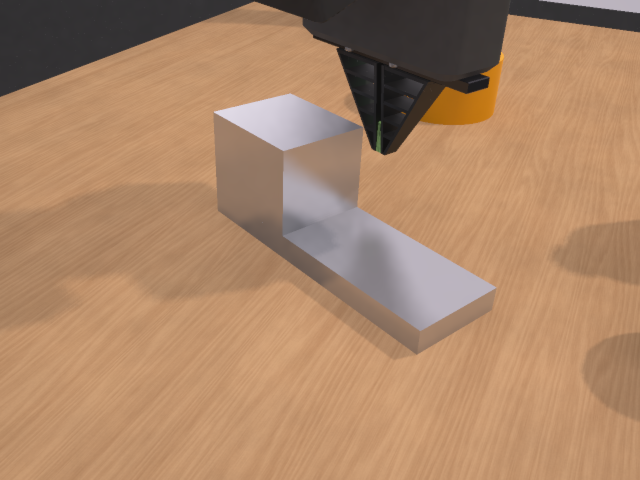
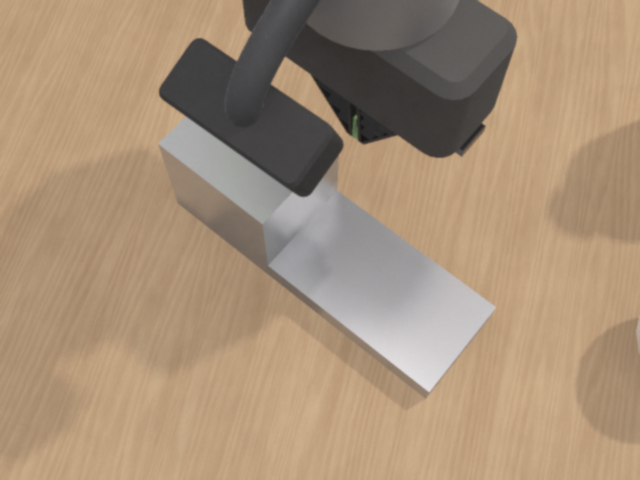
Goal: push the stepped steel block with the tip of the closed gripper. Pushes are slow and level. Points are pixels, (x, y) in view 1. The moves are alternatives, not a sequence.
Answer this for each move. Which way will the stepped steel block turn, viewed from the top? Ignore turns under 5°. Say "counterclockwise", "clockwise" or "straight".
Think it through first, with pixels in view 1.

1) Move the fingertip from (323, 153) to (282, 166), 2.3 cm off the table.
Center of mass: (308, 194)
Looking along the push, its line passes 4.3 cm right of the center of mass.
Pushing on the right turns it counterclockwise.
Answer: counterclockwise

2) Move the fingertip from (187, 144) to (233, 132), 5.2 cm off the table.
Center of mass: (308, 194)
Looking along the push, its line passes 4.7 cm left of the center of mass.
Pushing on the left turns it clockwise.
Answer: clockwise
